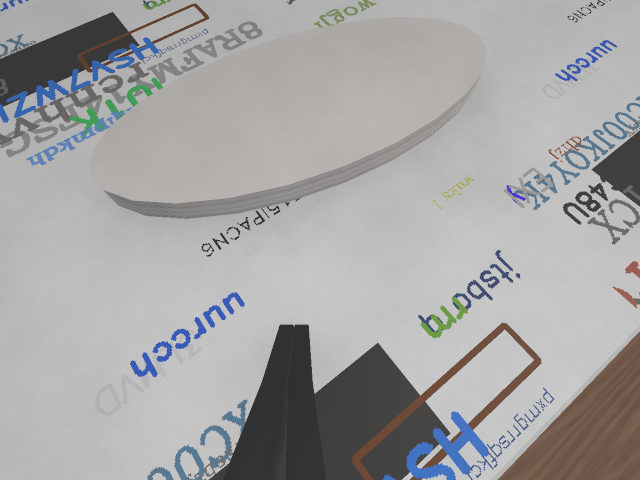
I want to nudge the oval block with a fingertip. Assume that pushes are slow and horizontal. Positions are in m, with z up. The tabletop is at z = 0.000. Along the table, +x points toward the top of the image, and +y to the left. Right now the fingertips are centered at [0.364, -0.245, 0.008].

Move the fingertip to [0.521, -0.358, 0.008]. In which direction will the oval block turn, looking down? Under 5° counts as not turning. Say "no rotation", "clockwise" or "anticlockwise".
no rotation
